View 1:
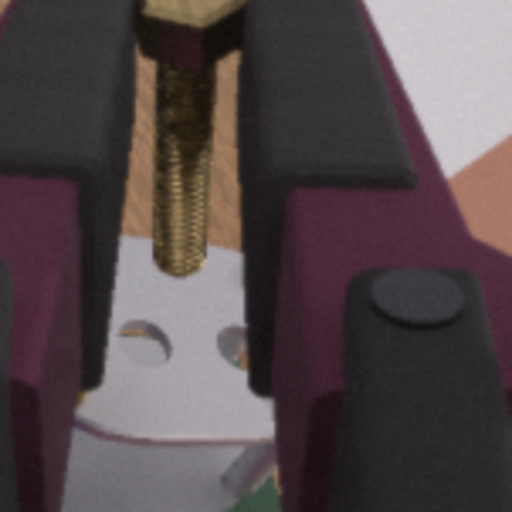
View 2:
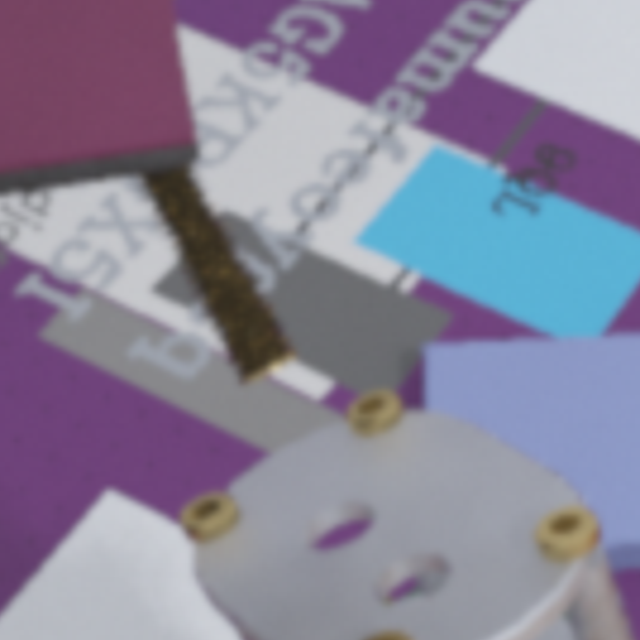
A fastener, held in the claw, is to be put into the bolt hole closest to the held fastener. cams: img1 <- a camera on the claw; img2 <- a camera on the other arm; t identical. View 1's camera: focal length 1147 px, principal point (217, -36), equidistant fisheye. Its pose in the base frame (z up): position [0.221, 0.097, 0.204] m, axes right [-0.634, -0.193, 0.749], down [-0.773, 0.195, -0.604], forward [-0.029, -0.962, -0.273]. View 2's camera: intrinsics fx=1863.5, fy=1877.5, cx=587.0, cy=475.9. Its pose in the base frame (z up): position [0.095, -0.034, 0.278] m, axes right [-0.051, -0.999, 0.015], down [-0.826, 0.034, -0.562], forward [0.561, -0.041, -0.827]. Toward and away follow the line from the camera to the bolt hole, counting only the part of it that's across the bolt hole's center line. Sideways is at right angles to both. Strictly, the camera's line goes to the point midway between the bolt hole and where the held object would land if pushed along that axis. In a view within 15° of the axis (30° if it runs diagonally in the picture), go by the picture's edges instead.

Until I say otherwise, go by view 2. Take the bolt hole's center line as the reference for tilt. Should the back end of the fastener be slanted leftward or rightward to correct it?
It should be slanted rightward.
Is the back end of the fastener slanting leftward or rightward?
It slants leftward.
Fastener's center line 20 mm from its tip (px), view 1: (183, 131)
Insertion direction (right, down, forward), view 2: [0.27, 0.79, 0.56]
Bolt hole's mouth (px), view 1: (144, 343)
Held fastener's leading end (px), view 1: (179, 258)
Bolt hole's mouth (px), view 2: (339, 525)
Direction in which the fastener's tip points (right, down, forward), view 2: [0.44, 0.87, 0.24]
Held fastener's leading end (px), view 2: (270, 369)
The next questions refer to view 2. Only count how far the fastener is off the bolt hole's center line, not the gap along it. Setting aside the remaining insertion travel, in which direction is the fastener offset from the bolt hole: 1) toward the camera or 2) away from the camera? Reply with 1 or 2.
2
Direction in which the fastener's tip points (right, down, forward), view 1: [-0.05, 0.80, 0.60]
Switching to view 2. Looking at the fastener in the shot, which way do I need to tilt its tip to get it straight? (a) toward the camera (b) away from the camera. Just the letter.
b
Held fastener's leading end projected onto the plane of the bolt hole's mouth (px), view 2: (333, 514)
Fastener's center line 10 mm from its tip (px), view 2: (214, 266)
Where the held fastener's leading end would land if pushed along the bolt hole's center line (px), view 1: (127, 338)
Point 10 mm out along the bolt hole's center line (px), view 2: (300, 437)
